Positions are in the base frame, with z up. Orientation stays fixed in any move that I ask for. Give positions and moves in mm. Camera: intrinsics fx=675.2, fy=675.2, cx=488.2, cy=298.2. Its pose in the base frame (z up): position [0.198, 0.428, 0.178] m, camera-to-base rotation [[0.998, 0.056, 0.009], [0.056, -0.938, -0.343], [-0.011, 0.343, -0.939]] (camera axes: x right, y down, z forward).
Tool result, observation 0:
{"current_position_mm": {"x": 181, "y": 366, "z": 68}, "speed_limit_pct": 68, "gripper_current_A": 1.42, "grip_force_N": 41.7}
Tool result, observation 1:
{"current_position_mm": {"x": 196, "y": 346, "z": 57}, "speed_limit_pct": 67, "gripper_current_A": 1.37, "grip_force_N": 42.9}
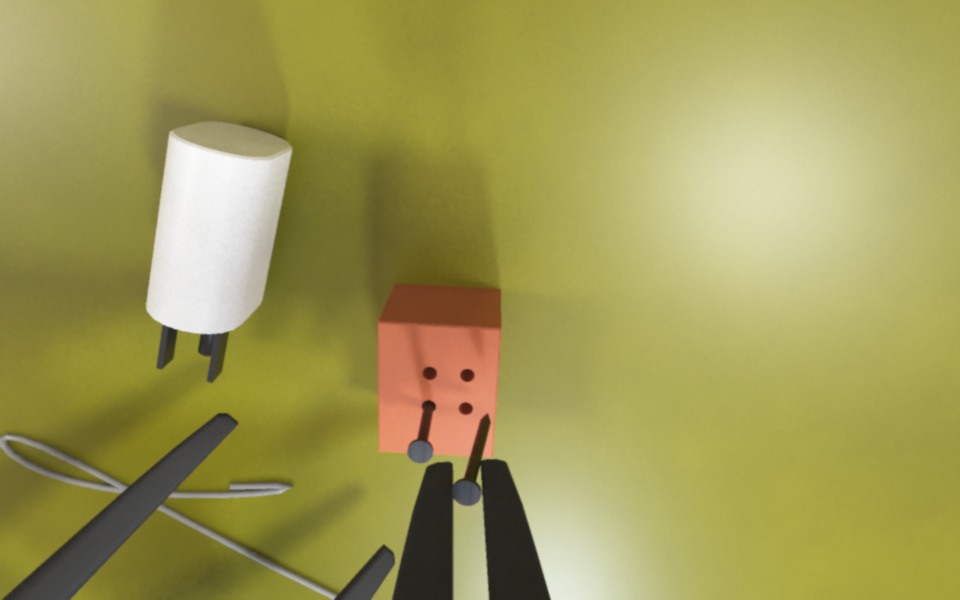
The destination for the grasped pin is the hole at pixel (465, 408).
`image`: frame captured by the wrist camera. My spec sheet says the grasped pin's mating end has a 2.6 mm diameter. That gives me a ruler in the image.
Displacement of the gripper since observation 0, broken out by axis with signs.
{"x": 15, "y": -20, "z": -11}
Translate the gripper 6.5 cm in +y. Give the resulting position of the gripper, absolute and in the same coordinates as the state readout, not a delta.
{"x": 196, "y": 411, "z": 57}
